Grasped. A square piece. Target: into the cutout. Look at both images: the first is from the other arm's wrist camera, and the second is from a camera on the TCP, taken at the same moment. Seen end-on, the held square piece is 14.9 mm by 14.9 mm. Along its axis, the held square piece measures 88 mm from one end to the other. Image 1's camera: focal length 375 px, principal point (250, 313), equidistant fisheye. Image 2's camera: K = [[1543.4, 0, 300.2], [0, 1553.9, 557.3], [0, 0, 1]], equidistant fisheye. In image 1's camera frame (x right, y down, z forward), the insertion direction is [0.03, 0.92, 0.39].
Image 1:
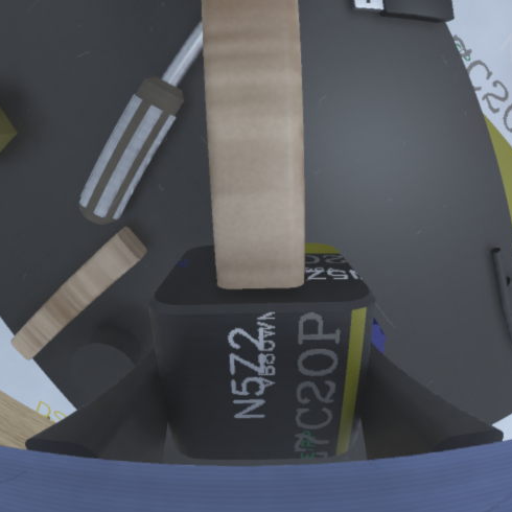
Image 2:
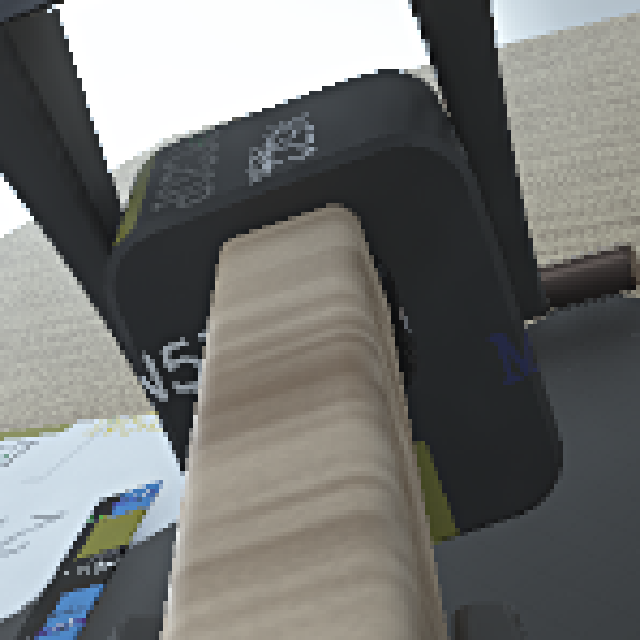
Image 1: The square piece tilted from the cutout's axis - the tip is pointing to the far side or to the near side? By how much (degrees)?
2.3° to the far side
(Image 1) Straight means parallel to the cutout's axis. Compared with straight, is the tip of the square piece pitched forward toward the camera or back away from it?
The tip is pitched back away from the camera.
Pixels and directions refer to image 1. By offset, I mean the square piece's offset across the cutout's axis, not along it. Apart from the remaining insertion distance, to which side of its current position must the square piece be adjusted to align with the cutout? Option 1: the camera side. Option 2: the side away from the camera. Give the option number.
2
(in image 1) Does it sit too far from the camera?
No.
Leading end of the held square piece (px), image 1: (261, 273)
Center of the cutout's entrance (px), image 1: (261, 271)
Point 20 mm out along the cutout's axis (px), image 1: (259, 171)
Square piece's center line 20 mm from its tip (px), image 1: (257, 162)
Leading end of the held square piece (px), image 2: (304, 288)
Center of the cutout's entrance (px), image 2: (326, 343)
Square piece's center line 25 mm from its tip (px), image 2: (307, 374)
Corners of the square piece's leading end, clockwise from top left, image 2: (211, 245), (351, 198), (396, 331), (260, 375)
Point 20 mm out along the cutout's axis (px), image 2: (332, 423)
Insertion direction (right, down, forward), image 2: [-0.01, -0.49, 0.87]
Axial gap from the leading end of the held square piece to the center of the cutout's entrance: 1.8 mm
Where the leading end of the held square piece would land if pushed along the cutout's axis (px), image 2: (304, 282)
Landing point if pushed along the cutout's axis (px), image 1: (261, 282)
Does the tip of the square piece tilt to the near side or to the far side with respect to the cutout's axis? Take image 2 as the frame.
Far side
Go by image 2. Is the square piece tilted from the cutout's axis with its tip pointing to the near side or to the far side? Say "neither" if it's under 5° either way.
neither
